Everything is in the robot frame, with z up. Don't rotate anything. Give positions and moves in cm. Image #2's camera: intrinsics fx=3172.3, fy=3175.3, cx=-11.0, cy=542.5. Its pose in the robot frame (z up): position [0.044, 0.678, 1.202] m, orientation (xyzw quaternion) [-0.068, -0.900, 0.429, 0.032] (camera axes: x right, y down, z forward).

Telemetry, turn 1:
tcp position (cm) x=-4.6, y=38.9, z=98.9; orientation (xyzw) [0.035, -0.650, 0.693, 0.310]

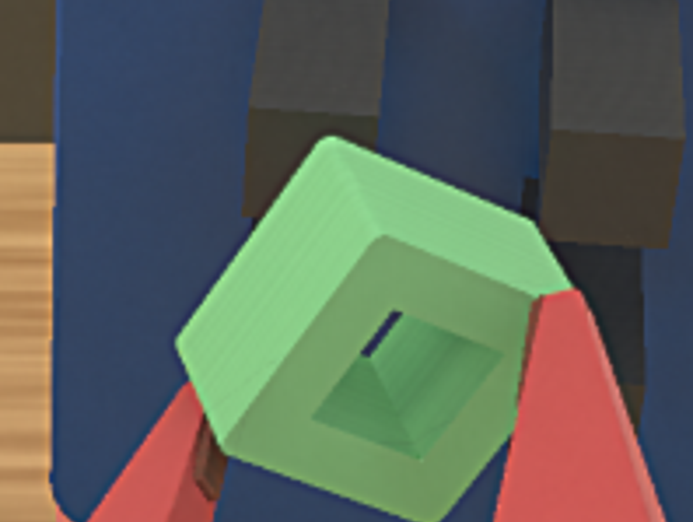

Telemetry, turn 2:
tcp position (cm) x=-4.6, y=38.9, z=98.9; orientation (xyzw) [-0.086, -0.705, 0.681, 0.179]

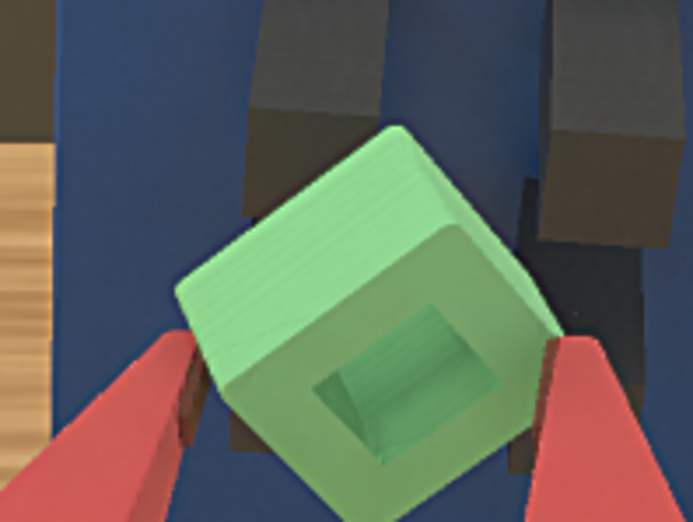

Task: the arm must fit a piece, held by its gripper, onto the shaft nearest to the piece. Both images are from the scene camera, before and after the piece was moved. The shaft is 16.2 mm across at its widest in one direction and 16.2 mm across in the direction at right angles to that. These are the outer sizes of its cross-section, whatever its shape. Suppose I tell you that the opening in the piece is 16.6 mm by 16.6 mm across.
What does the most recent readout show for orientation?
[-0.086, -0.705, 0.681, 0.179]
